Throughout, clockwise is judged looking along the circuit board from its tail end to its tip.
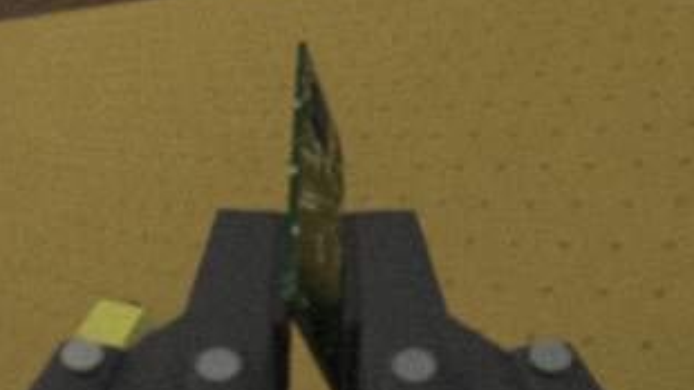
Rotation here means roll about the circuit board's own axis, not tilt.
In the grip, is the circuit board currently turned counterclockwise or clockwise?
Counterclockwise

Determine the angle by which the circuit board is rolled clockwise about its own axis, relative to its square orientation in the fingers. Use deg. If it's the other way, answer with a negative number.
-17
